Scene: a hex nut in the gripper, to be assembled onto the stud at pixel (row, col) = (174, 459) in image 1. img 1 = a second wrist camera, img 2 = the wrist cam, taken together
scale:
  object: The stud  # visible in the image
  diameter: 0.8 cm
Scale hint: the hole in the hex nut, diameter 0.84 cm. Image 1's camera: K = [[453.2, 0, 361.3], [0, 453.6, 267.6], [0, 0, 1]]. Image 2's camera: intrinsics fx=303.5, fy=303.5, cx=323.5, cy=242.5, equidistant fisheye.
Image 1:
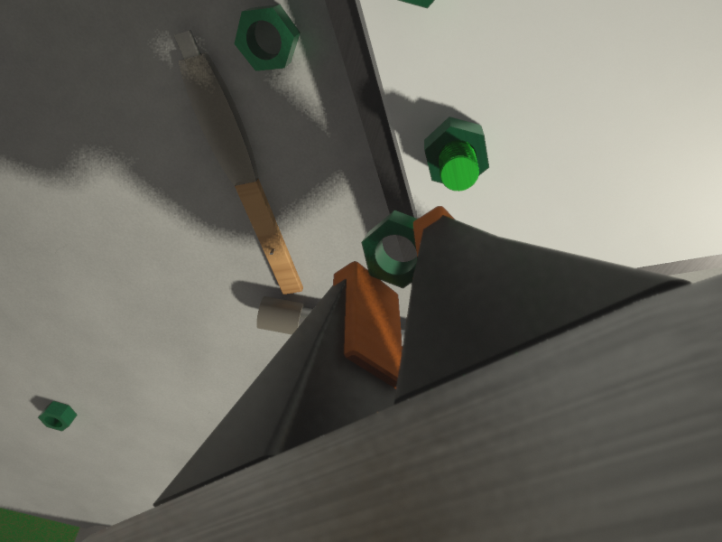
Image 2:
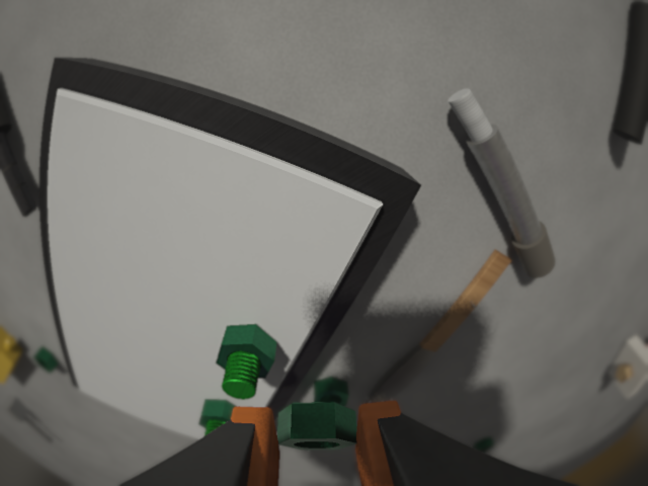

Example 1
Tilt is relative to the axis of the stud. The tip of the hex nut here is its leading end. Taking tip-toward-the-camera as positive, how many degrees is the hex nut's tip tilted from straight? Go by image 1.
-13 degrees
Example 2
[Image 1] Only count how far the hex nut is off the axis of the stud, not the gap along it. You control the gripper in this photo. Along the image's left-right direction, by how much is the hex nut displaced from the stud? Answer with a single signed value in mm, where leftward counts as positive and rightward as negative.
+12 mm
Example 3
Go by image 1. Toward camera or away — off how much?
12 mm away from the camera.
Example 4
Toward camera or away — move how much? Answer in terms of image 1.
12 mm toward the camera.
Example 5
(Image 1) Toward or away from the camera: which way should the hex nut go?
Toward the camera
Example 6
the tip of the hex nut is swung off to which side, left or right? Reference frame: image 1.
right
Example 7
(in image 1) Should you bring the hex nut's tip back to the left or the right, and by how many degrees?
The left, 7°
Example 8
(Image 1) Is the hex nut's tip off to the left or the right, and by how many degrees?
The right, 7°
